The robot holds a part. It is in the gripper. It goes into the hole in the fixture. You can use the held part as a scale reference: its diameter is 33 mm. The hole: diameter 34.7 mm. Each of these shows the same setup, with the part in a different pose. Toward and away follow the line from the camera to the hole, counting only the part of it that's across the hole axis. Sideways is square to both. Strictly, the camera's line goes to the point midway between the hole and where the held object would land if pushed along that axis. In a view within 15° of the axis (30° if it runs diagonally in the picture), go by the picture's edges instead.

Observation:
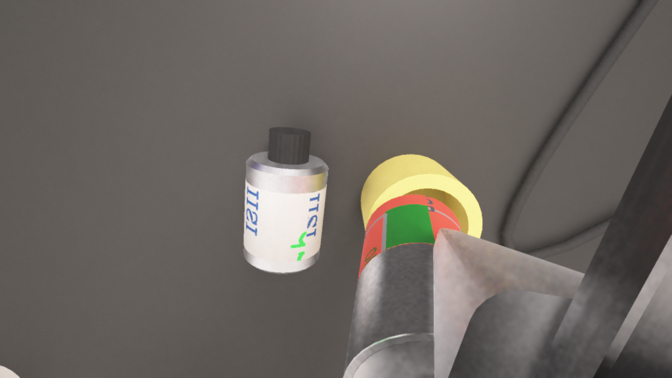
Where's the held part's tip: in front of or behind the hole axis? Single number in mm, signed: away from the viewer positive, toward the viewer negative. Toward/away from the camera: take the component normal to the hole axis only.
-7.2
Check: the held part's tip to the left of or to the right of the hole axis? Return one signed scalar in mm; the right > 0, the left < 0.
-5.1

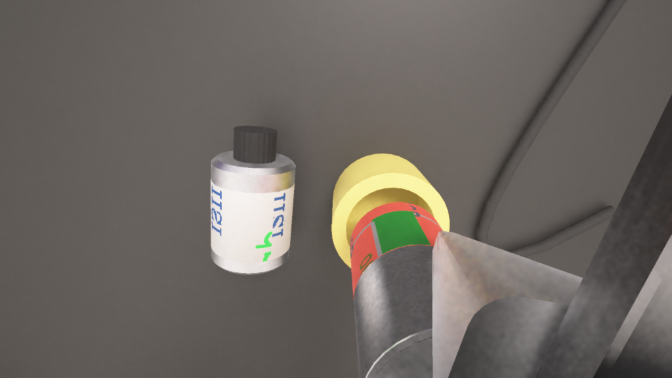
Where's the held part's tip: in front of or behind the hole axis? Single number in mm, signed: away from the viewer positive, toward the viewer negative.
0.4
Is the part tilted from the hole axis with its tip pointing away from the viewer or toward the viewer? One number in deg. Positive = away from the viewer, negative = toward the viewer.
0
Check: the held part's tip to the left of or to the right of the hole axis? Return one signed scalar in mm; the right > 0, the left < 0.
0.1

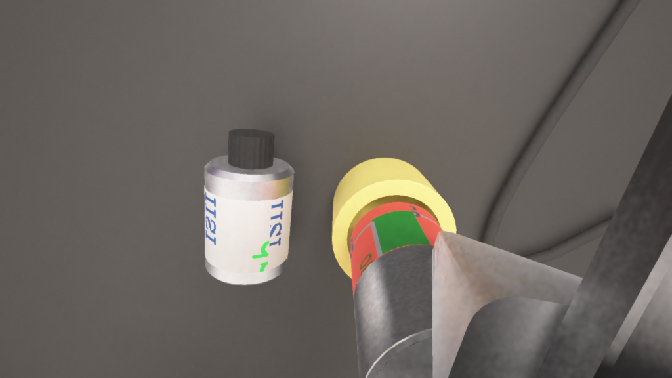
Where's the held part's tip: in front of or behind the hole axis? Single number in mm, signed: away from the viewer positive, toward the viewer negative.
0.0
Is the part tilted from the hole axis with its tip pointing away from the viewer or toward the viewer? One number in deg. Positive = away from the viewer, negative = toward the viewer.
0
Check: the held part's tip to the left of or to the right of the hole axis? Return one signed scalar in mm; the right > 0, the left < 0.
0.0

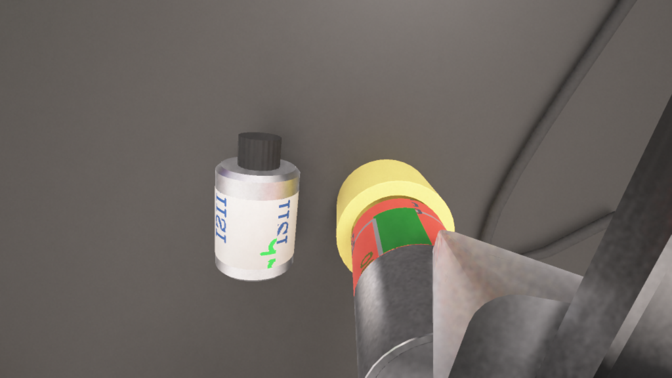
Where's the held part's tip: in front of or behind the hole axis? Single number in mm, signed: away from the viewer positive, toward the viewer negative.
-4.0
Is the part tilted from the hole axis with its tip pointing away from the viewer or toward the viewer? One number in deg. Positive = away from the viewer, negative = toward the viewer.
-2

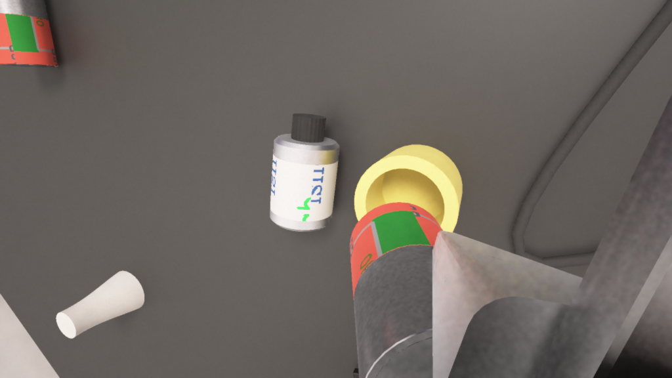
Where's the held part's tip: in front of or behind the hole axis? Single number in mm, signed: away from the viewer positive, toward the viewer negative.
1.7
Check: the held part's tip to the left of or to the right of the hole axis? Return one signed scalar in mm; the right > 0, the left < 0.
5.2

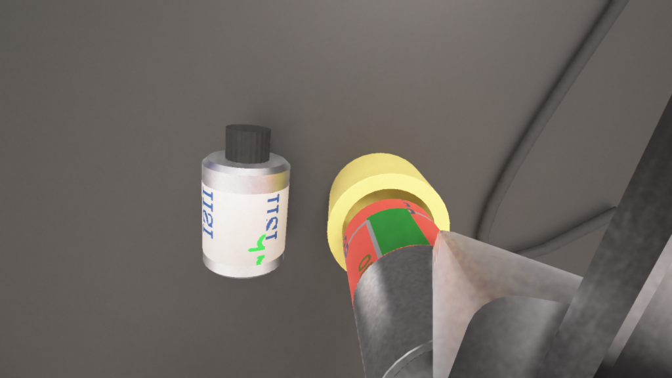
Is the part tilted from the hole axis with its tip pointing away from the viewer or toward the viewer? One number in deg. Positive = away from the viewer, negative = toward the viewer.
-3
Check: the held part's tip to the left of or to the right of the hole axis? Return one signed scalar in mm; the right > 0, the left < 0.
-0.7

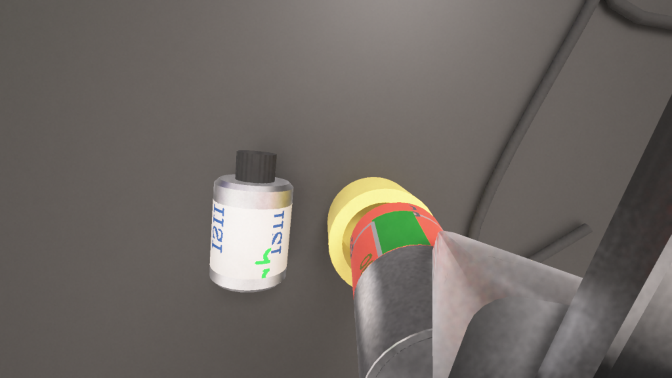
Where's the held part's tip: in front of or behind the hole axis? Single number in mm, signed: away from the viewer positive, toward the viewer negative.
-4.5
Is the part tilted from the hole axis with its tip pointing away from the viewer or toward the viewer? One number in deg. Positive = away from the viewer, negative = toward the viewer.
-6
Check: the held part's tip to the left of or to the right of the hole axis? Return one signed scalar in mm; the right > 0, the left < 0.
3.6

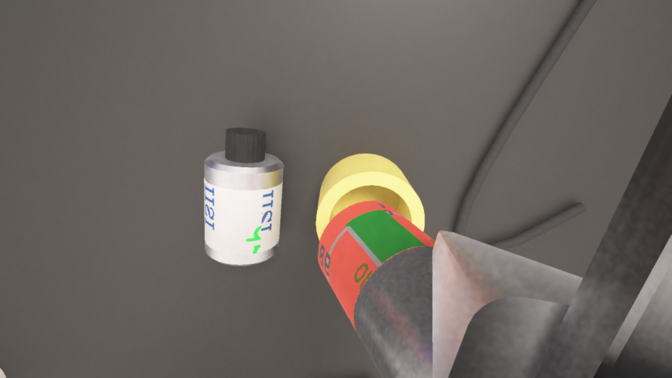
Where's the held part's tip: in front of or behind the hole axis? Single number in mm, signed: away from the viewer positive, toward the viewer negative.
-4.6
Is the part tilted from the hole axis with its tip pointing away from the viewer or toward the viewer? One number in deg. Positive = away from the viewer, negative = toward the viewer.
-7
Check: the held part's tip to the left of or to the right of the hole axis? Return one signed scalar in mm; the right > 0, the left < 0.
-4.2
